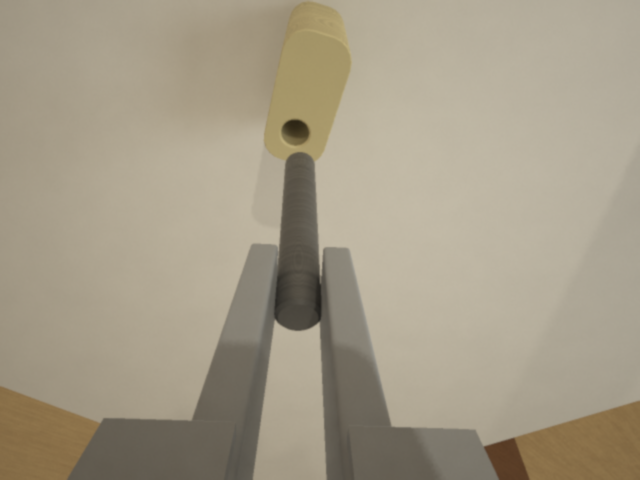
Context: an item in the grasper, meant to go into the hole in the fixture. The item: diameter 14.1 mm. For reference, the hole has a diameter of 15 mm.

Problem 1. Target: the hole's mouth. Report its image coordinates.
(295, 133)

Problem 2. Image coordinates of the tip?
(300, 164)

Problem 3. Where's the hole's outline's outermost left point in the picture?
(280, 132)

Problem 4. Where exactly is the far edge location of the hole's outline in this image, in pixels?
(294, 146)

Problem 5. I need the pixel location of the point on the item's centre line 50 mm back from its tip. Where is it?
(299, 228)

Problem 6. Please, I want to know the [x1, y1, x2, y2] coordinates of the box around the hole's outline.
[280, 120, 309, 146]

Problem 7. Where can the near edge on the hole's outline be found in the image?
(296, 120)

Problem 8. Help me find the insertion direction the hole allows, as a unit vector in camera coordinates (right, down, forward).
[0.01, -0.65, 0.76]

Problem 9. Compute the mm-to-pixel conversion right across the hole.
1.9

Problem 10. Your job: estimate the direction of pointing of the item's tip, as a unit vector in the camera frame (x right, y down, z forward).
[-0.02, -0.63, 0.77]

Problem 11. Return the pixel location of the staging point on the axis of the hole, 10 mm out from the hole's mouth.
(294, 142)

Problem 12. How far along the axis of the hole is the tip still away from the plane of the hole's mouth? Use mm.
29 mm

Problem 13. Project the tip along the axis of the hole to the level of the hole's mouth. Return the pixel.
(301, 136)

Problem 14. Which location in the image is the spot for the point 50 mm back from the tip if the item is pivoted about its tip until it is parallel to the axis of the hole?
(295, 231)

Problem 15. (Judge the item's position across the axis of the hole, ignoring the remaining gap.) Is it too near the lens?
No

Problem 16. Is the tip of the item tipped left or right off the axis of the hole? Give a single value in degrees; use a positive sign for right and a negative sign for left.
-1

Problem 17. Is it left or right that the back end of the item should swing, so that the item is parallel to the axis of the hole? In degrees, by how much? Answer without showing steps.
left, 1 degree

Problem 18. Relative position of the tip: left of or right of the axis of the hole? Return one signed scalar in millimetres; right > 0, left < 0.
4

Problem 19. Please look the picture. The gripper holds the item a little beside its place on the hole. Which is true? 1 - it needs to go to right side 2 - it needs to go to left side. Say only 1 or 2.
2

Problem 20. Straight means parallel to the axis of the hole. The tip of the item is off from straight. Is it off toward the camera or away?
away

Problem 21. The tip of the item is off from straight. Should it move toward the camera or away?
toward
